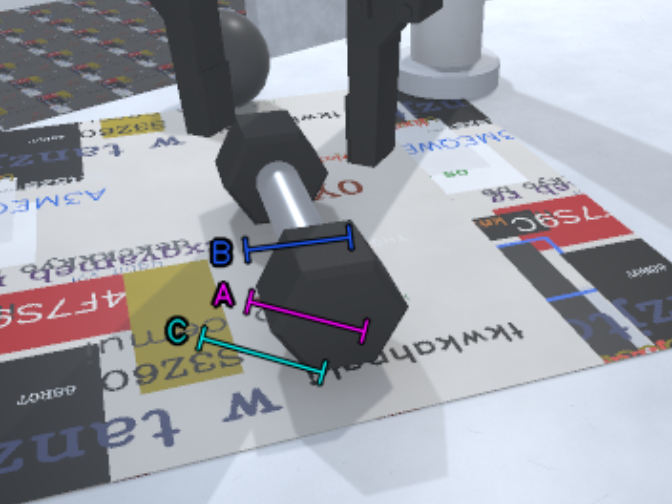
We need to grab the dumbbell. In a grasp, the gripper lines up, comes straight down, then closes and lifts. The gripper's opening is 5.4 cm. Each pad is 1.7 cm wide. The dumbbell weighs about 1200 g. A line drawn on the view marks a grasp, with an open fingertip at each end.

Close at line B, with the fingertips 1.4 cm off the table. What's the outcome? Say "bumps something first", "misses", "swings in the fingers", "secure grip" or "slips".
secure grip
